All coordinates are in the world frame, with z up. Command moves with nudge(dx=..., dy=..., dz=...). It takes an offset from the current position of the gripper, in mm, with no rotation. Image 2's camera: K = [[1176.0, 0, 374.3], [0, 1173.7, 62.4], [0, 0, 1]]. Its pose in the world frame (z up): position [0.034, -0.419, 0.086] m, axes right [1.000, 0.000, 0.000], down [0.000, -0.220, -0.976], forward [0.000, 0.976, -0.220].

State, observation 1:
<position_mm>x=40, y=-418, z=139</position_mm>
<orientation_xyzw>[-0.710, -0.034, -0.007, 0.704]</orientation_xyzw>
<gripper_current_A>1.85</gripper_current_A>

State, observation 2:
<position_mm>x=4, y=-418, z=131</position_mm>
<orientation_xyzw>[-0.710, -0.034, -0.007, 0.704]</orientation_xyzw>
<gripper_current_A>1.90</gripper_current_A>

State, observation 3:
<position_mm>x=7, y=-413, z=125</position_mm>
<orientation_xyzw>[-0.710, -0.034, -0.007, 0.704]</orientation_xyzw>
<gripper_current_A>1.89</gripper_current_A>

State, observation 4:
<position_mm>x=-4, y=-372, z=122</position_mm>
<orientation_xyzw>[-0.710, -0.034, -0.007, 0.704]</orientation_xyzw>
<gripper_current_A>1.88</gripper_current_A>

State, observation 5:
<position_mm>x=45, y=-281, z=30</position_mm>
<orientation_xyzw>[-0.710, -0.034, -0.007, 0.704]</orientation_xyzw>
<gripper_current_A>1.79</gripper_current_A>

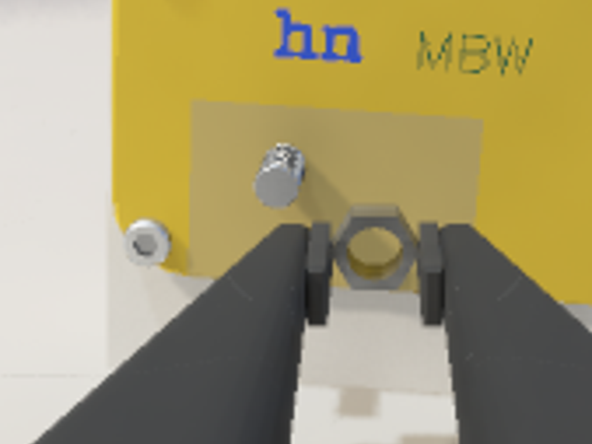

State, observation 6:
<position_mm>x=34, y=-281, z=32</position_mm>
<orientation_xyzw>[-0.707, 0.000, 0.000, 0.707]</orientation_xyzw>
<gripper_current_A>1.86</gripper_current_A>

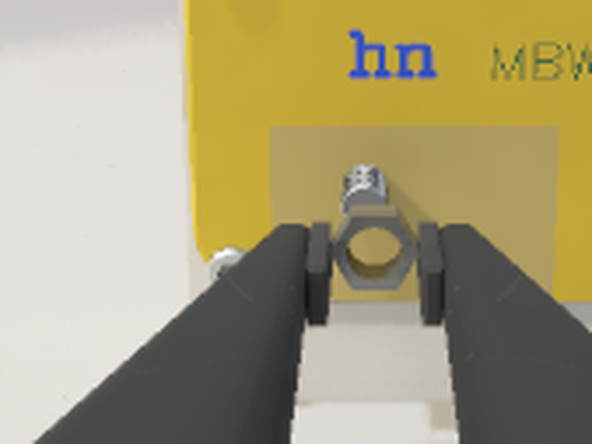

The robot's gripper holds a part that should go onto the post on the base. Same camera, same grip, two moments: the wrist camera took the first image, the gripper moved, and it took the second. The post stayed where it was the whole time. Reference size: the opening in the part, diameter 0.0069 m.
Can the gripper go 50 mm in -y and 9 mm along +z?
nudge(dx=0, dy=-50, dz=9)

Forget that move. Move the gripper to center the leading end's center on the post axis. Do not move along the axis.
nudge(dx=-1, dy=0, dz=3)

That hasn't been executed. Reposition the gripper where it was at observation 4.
nudge(dx=-38, dy=-91, dz=90)
